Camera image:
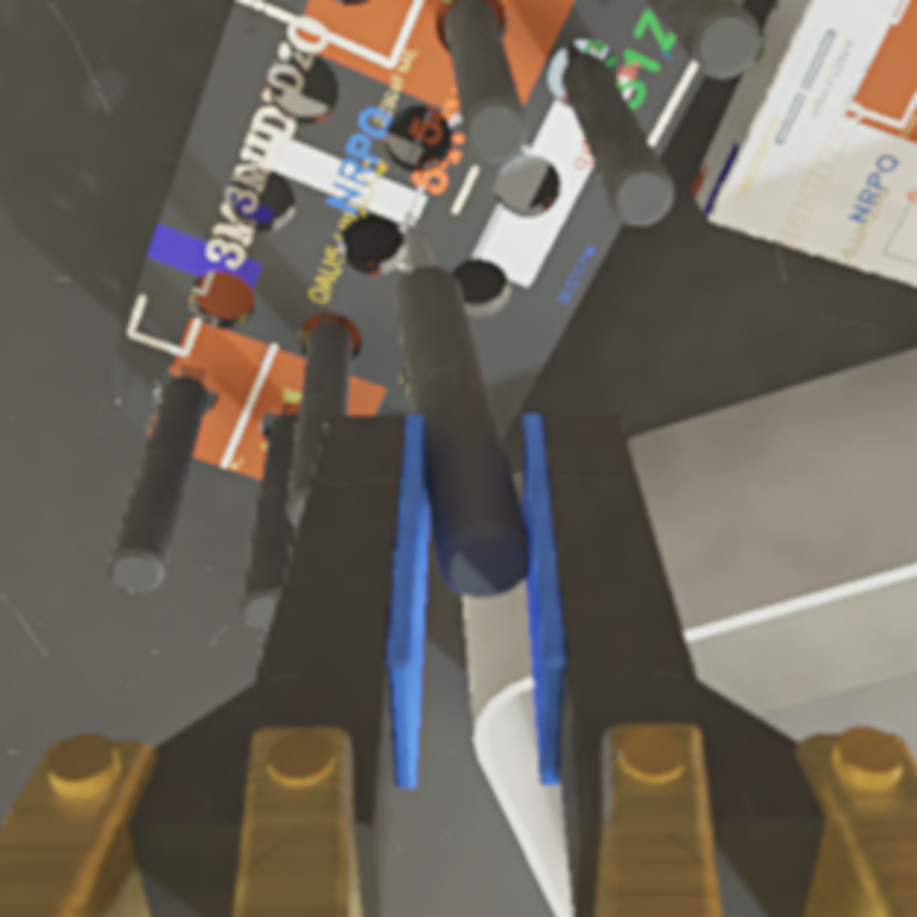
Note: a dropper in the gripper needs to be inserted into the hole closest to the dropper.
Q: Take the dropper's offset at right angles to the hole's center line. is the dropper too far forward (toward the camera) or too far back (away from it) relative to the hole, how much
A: too far forward, 2.3 mm
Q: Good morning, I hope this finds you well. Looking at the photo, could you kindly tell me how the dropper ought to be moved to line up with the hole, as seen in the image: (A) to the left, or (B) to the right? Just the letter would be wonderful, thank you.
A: B
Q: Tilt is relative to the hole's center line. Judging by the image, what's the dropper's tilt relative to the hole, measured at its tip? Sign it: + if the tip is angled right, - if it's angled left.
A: -4°
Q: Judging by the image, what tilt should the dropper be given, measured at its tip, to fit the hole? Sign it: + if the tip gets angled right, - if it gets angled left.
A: 4°
